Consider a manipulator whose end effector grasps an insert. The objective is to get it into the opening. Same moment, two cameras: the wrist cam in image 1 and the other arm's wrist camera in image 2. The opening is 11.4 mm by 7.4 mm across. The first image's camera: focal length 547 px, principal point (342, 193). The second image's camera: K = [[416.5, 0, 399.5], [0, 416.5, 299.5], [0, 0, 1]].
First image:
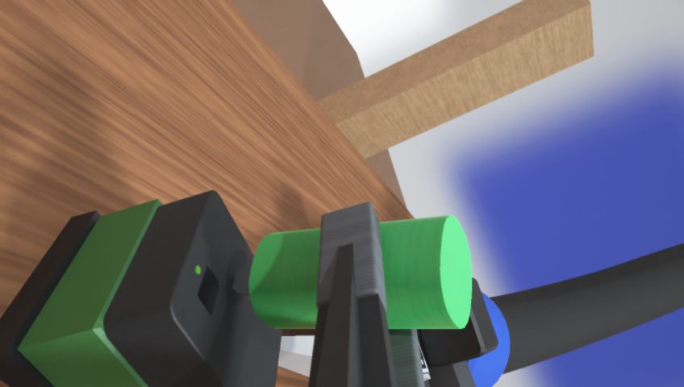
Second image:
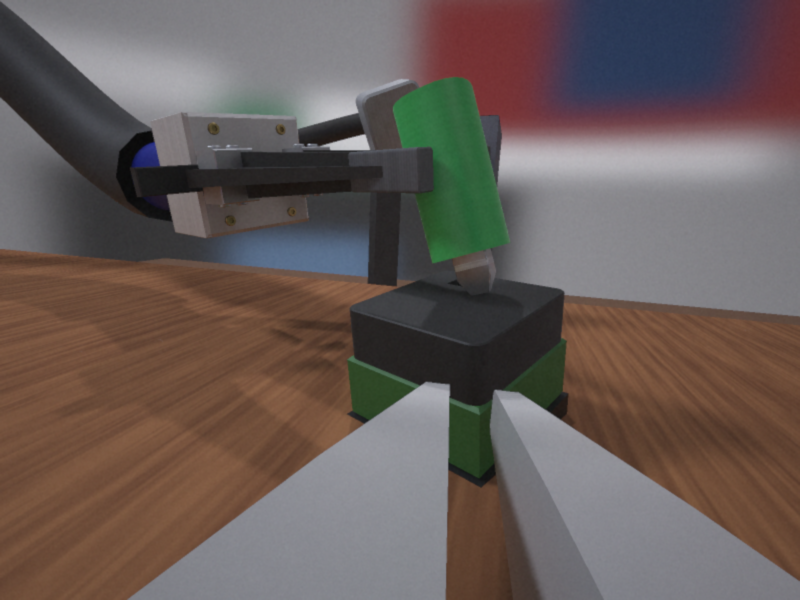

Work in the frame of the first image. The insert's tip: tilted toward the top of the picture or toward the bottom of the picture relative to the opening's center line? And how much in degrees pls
up, 9°
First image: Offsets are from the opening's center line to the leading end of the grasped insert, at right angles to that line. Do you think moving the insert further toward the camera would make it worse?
No
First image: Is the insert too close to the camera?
No.
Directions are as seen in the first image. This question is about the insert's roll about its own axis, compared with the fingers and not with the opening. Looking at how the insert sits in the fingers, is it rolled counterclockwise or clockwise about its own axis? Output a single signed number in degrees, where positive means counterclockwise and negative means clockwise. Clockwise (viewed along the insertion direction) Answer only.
18
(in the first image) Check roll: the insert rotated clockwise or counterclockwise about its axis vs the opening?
counterclockwise
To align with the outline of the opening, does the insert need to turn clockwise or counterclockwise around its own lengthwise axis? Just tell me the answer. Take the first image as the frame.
clockwise
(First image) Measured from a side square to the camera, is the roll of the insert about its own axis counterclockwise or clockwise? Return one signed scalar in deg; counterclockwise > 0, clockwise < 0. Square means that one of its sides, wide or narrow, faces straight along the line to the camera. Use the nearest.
-28
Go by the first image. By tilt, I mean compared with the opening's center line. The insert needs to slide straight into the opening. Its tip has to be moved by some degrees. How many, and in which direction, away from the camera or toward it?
16 degrees, toward the camera.
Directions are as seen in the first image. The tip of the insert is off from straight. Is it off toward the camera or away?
away
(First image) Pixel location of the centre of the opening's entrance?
(209, 289)
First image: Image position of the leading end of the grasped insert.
(238, 282)
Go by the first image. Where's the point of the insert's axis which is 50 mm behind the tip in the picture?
(412, 273)
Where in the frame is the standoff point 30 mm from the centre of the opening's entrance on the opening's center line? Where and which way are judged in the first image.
(325, 258)
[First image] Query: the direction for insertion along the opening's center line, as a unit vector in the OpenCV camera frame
[-0.94, 0.27, 0.19]
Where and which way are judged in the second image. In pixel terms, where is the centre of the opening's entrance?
(466, 283)
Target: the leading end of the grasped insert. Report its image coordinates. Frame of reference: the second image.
(481, 293)
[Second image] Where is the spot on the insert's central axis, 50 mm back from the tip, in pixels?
(441, 133)
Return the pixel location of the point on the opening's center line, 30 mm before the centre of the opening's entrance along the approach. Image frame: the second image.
(466, 194)
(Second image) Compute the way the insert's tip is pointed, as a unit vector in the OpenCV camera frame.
[0.26, 0.96, 0.07]
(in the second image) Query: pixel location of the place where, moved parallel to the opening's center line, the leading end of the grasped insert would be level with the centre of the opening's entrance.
(481, 296)
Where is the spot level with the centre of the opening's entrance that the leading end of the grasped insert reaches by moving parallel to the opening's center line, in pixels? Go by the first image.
(234, 283)
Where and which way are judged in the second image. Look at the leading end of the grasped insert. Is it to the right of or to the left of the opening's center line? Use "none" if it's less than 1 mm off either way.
right
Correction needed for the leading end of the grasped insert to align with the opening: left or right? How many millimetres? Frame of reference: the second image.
left, 5 mm
